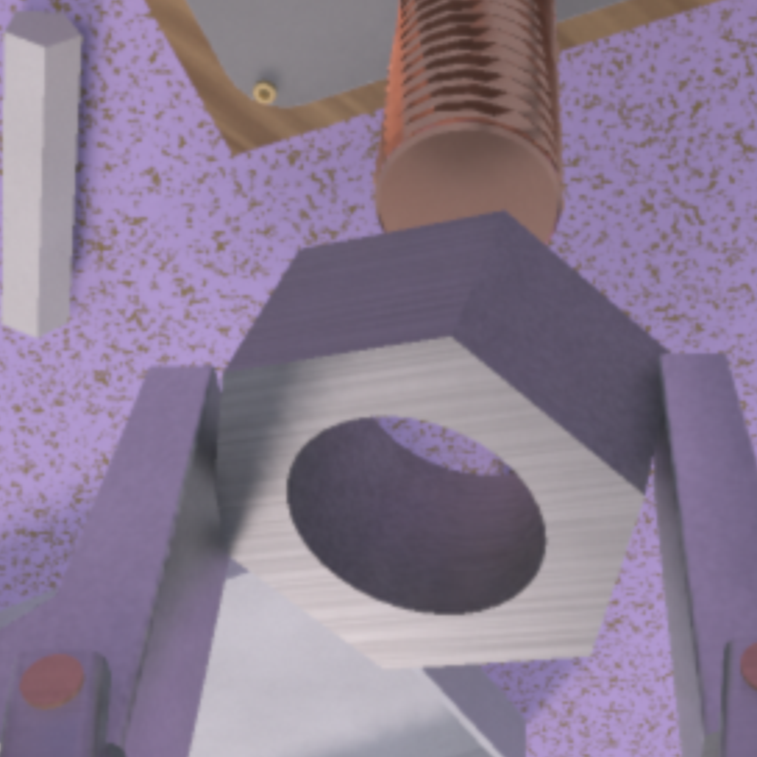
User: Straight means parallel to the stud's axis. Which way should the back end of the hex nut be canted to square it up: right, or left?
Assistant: It should be canted right.
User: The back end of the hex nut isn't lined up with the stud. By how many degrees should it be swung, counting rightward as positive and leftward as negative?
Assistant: +13°
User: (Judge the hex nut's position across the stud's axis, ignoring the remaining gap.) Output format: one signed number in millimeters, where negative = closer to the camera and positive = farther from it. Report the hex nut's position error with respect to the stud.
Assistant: -1.3
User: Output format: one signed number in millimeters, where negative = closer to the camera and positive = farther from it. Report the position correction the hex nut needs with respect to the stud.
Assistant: 1.3
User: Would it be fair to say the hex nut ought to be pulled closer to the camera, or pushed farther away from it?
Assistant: pushed
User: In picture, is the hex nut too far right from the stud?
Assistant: Yes
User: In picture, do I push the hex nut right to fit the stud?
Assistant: No
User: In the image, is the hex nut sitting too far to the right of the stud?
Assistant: Yes
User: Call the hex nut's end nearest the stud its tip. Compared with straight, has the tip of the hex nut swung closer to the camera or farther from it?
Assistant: farther
